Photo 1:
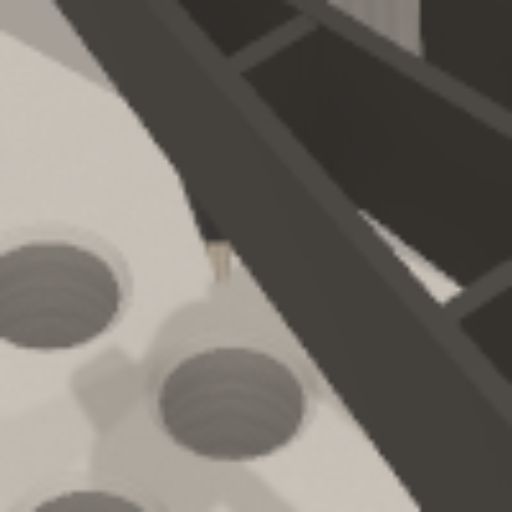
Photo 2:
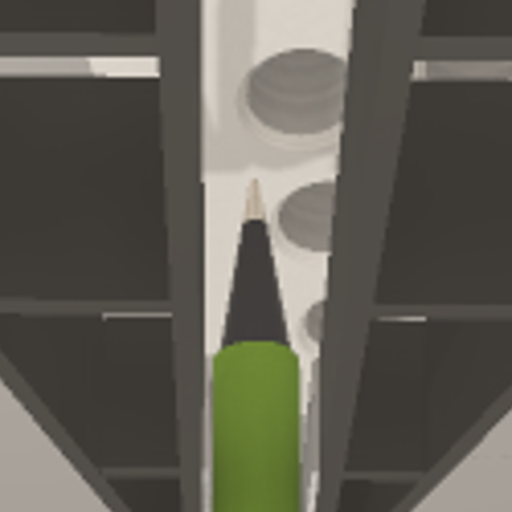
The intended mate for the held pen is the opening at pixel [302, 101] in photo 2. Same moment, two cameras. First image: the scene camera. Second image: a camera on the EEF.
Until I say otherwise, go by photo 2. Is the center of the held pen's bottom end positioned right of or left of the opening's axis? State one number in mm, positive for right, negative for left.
-5.2

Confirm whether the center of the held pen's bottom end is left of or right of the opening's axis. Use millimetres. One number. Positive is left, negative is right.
5.2

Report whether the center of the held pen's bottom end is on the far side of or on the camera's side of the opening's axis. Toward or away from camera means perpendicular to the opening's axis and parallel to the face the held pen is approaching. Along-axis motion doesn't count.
far side

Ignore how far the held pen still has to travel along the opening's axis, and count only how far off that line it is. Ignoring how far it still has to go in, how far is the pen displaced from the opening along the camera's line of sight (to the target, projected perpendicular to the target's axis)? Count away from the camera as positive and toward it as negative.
+6.8 mm

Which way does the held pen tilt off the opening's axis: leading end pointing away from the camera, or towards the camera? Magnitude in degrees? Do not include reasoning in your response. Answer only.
towards, 9°

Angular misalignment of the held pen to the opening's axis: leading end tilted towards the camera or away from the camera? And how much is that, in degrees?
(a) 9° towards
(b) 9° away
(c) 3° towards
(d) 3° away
a
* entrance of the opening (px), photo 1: [232, 394]
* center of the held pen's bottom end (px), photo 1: [222, 280]
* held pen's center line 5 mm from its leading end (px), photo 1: [217, 235]
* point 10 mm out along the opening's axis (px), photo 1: [234, 314]
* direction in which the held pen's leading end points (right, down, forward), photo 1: [0.09, 0.71, 0.69]
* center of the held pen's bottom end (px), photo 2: [254, 181]
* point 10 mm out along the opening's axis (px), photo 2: [303, 177]
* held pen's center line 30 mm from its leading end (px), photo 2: [256, 435]
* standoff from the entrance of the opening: 4.3 mm
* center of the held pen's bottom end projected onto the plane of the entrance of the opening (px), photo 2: [254, 150]
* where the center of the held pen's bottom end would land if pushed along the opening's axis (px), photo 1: [221, 314]

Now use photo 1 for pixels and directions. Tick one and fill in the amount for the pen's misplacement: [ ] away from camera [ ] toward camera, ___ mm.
Away from camera, 8.5 mm
